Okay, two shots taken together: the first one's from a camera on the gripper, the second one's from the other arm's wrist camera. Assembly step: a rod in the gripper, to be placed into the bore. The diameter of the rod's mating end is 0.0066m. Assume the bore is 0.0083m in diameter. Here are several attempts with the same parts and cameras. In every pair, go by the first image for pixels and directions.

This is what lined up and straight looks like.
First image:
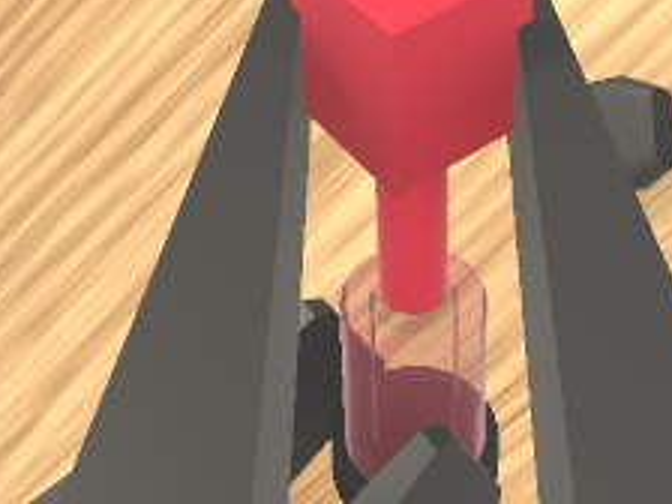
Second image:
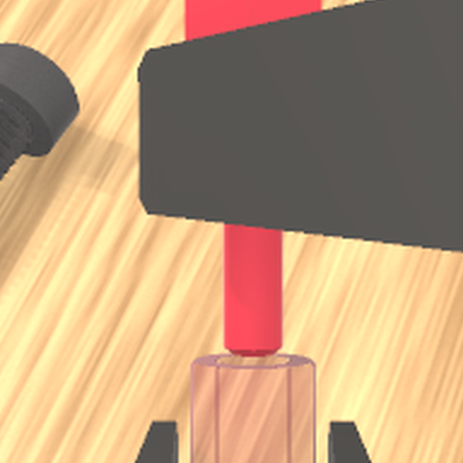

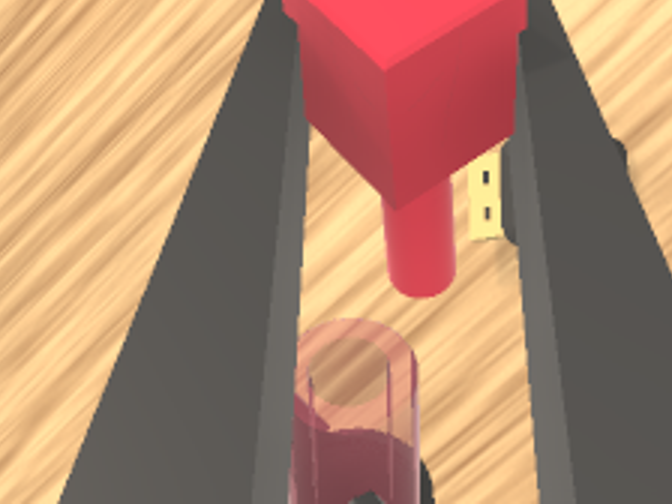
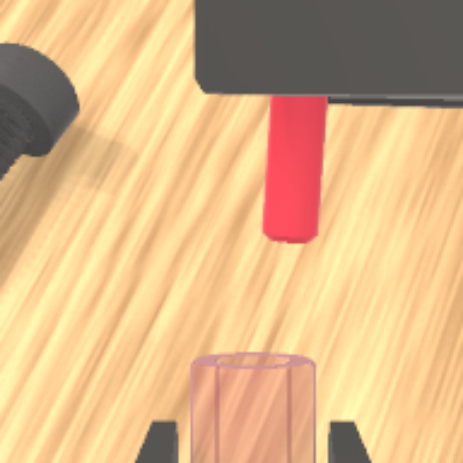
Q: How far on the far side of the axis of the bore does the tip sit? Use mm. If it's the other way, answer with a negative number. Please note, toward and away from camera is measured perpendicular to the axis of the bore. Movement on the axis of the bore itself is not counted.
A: 0.2
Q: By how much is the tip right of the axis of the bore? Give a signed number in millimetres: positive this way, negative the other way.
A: 7.4
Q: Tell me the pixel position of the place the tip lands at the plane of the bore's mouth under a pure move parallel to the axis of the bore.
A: (423, 367)

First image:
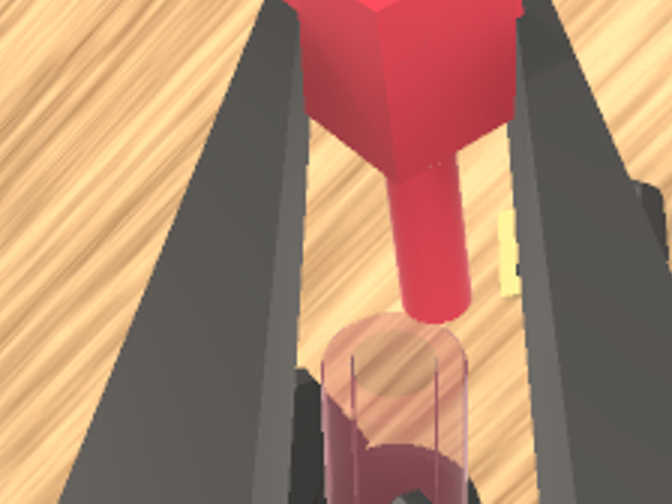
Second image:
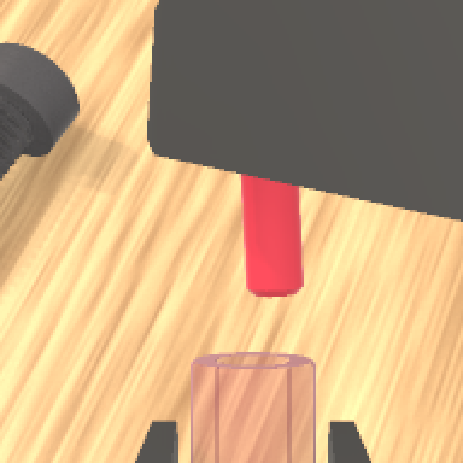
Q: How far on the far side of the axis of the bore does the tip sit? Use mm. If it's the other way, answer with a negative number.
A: 0.0
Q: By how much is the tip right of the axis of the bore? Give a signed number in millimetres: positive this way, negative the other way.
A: 4.1
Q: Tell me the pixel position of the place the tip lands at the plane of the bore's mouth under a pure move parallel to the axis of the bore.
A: (437, 362)

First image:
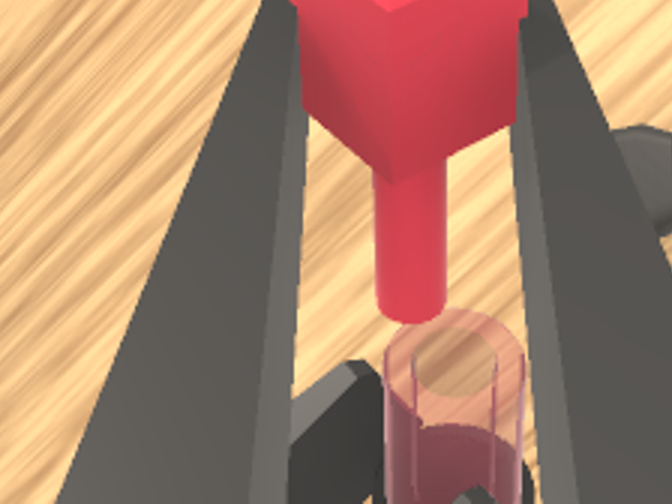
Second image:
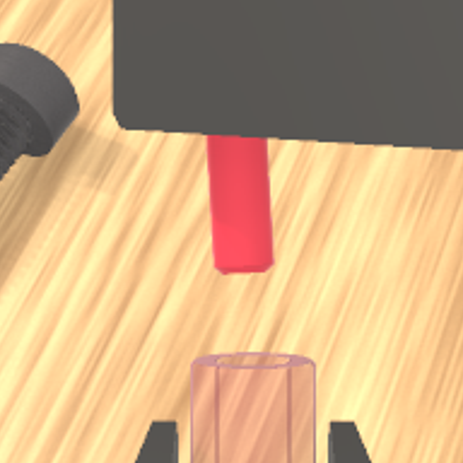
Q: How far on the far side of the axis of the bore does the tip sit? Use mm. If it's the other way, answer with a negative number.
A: -2.0
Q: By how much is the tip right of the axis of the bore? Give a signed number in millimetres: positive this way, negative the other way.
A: -4.1
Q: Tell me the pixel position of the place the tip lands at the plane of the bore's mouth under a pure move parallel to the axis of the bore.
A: (412, 378)

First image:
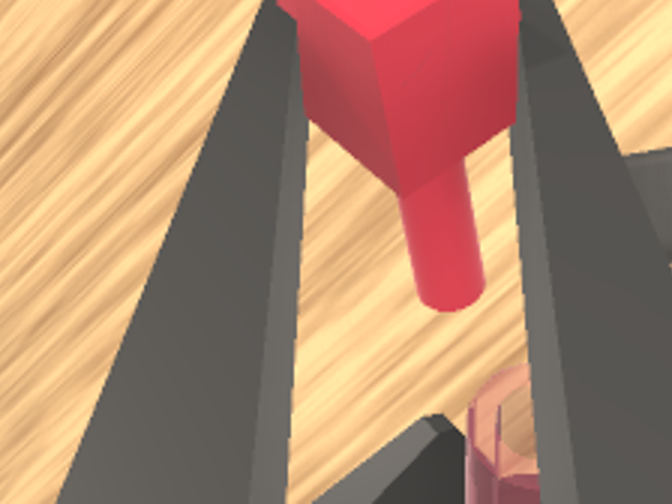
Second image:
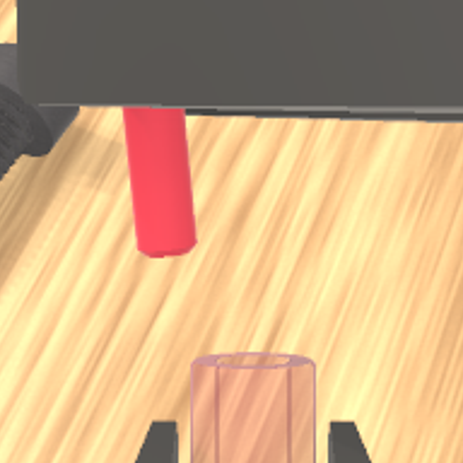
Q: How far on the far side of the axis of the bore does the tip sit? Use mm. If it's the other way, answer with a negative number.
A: 4.6
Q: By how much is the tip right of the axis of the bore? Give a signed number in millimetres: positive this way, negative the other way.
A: -8.6
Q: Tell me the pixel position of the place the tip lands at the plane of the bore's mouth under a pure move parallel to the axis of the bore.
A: (451, 375)
